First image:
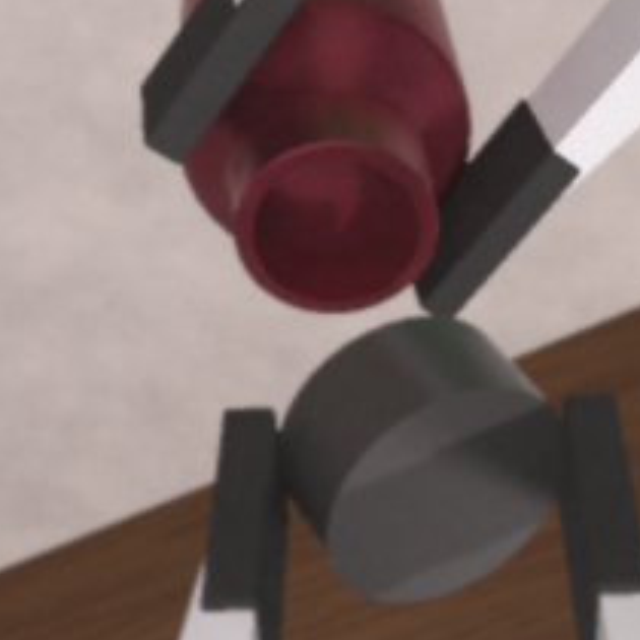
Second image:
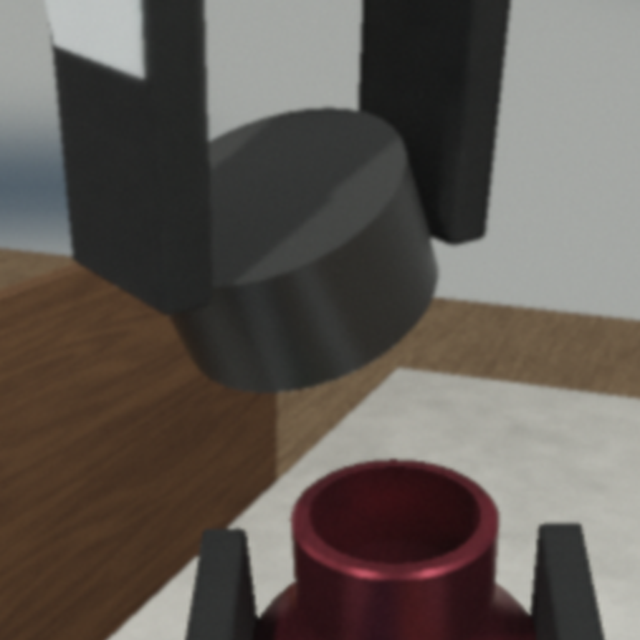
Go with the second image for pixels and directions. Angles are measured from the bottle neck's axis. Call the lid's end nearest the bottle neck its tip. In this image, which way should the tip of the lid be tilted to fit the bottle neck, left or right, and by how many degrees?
Left, 15.6 degrees
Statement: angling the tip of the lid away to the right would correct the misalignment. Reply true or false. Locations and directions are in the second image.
false
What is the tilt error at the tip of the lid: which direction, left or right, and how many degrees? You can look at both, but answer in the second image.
Right, 15.6°
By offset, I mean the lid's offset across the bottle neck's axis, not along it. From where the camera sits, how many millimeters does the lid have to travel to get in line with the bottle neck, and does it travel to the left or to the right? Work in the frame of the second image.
9.7 mm, to the right
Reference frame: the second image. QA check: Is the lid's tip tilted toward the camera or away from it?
The tip is tilted 13.3° away from the camera.
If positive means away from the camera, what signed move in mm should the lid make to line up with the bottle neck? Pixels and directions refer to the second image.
-4.8 mm
